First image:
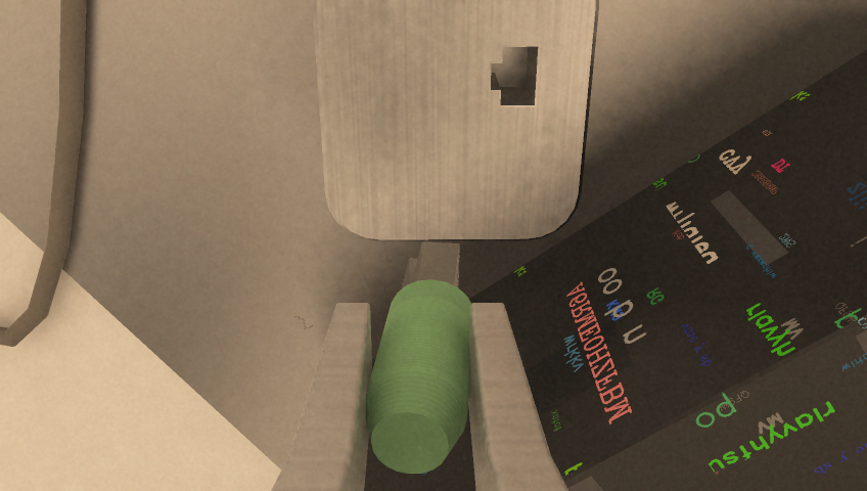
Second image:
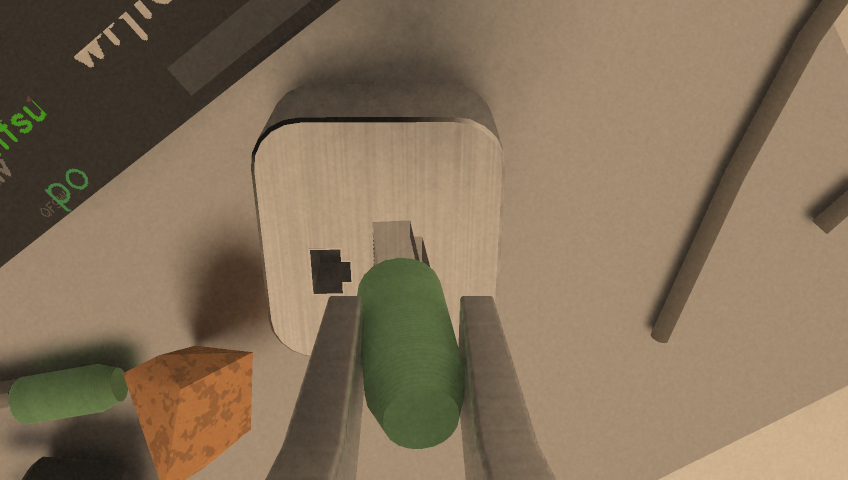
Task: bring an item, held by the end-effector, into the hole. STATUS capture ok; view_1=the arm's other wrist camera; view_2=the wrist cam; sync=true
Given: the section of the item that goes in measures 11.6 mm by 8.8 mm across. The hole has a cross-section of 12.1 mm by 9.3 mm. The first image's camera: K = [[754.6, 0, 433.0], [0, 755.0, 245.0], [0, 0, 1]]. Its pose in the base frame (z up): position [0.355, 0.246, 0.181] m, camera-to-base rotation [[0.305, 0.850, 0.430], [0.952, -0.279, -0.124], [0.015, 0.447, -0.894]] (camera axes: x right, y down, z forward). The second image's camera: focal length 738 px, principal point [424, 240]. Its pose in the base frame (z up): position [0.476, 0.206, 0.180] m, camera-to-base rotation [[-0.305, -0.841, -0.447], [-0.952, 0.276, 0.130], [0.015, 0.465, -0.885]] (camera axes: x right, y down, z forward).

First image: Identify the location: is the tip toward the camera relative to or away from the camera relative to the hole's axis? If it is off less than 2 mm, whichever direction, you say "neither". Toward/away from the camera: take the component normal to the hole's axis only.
Away

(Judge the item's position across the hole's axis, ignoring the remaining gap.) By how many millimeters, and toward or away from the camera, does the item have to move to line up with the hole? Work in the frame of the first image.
21.4 mm toward the camera.

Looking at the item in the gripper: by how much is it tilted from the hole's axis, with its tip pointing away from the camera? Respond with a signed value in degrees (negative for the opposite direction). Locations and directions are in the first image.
+1.4

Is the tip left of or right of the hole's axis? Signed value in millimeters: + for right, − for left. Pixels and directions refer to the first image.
-22.1

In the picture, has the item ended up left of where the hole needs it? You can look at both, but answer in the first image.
Yes

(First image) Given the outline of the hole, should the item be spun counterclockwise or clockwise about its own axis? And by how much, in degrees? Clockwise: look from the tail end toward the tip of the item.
0.5 degrees counterclockwise
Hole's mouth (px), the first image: [518, 76]
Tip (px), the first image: [440, 271]
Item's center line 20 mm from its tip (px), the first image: [429, 332]
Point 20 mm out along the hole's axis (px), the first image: [531, 103]
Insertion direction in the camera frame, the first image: [-0.01, -0.45, 0.89]
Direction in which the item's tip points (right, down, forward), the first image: [0.09, -0.44, 0.89]
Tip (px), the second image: [391, 249]
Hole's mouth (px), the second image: [326, 272]
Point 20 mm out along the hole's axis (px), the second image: [317, 318]
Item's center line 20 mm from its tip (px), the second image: [402, 310]
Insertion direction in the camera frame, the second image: [-0.01, -0.47, 0.88]
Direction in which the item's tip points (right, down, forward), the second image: [-0.12, -0.46, 0.88]
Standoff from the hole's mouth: 36.3 mm
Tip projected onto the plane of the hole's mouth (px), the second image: [395, 171]
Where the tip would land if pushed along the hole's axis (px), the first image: [436, 192]
